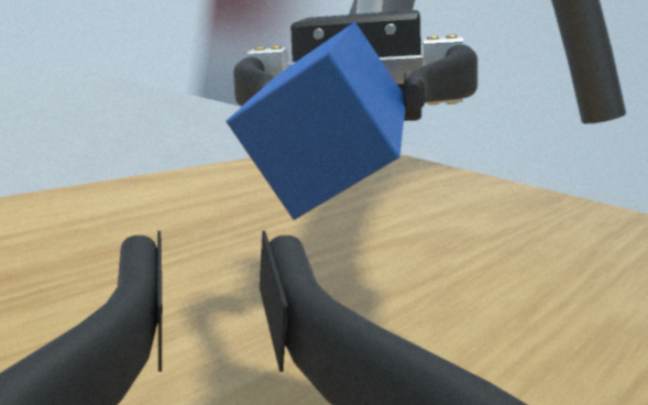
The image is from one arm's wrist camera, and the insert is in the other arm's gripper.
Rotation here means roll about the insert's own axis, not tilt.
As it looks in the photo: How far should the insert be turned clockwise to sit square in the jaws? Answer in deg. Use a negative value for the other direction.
31

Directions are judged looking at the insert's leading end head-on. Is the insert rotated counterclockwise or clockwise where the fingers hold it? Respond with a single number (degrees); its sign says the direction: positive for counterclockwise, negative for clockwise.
31
